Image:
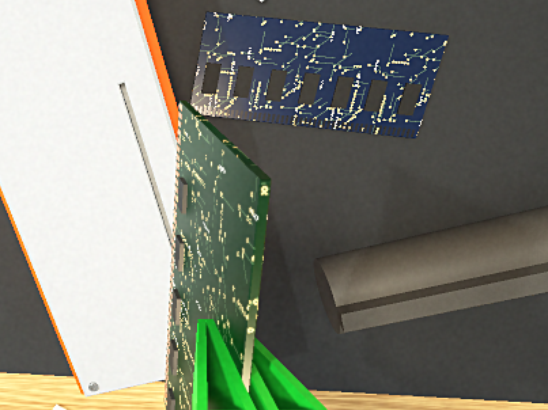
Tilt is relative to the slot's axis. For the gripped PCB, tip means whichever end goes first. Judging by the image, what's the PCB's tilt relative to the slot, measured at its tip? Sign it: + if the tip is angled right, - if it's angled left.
-6°

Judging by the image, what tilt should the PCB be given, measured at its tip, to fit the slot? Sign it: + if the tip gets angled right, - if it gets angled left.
6°

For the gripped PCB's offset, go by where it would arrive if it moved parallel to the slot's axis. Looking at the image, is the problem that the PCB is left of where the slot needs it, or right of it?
It's right of it.

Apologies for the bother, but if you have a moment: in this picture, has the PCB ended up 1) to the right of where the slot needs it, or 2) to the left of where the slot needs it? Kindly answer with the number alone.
1

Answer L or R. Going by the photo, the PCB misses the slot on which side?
R

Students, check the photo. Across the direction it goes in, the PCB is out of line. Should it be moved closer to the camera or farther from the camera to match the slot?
Farther

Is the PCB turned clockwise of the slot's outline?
Yes.

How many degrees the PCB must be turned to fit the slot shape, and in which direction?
19° counterclockwise

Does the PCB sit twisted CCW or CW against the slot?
It sits twisted 19° CW.
